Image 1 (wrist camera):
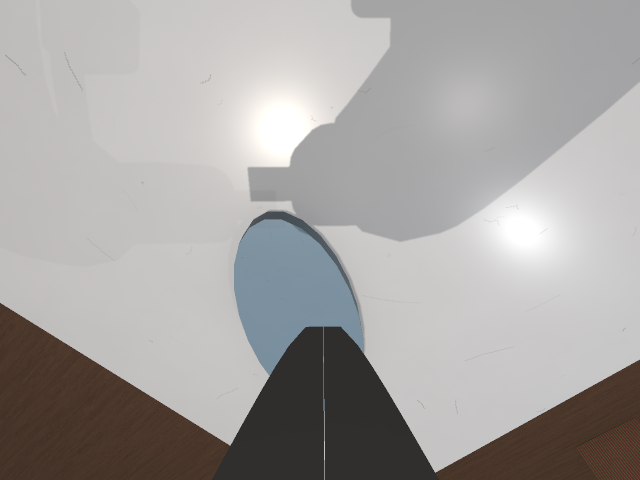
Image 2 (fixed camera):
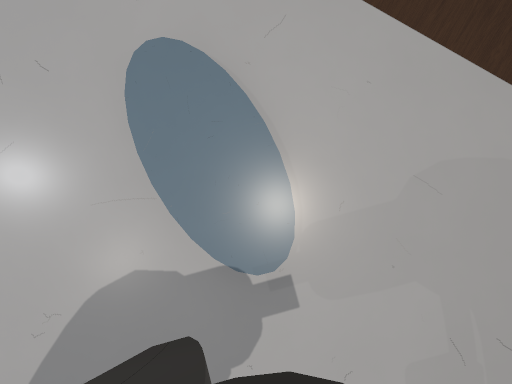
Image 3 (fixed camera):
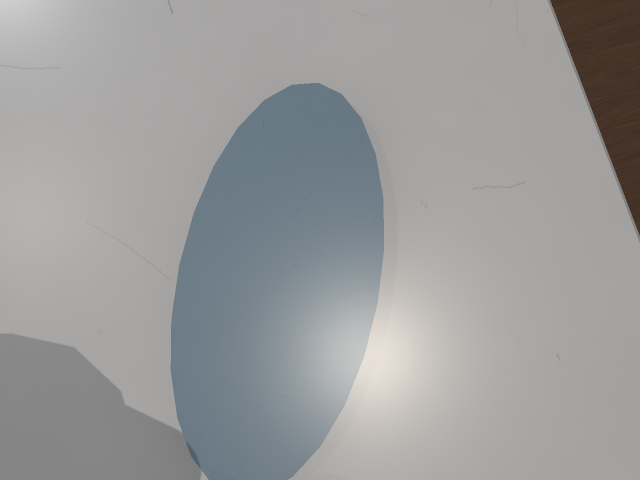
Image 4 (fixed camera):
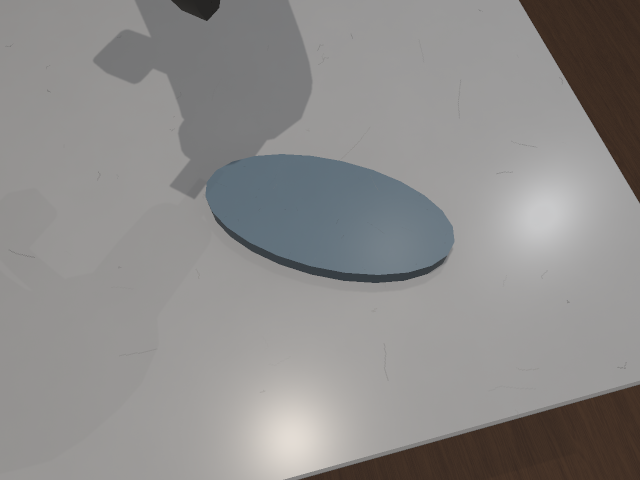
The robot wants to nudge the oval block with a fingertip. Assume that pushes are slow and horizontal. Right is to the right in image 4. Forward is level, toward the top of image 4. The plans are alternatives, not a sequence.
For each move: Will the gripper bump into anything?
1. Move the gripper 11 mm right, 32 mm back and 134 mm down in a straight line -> Yes.
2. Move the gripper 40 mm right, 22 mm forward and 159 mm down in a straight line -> Yes.
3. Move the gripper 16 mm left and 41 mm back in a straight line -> No.
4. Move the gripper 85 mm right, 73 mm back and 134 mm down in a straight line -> Yes.
